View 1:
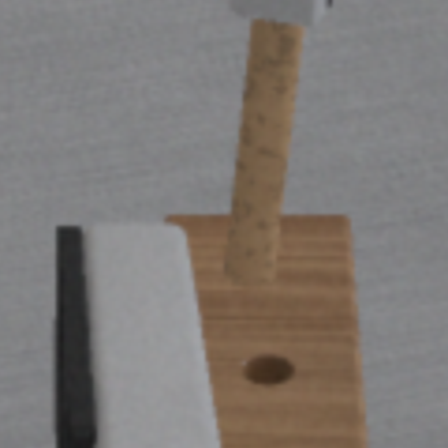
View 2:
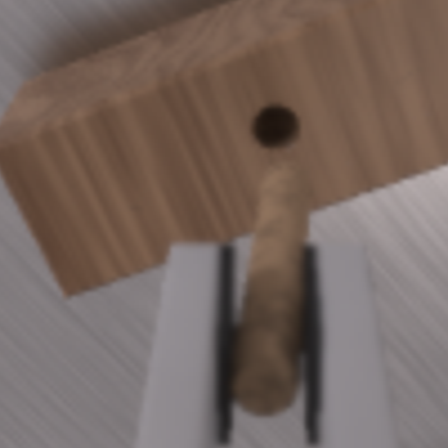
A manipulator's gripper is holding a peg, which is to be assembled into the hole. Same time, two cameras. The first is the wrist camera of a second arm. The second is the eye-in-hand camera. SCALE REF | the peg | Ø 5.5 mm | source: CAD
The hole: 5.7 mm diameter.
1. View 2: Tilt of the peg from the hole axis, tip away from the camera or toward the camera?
away
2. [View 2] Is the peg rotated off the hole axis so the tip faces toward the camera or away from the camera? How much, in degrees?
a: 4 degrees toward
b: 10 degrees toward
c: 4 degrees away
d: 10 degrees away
c
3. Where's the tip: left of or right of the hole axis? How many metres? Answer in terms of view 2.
right, 0.001 m
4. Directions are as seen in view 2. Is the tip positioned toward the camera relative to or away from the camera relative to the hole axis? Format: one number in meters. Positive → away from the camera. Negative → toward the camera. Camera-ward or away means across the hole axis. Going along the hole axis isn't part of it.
0.002
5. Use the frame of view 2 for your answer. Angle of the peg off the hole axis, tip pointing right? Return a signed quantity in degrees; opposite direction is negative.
3
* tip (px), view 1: (248, 277)
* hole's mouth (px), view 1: (267, 369)
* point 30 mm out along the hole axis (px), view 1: (274, 131)
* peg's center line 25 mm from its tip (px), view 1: (272, 69)
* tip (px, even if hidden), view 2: (287, 183)
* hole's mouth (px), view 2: (276, 129)
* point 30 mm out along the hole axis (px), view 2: (278, 230)
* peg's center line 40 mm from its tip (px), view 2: (269, 334)
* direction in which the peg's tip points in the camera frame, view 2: [0.05, -0.41, 0.91]
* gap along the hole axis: 0.012 m
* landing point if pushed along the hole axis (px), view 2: (285, 145)
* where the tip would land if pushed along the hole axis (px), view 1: (246, 370)
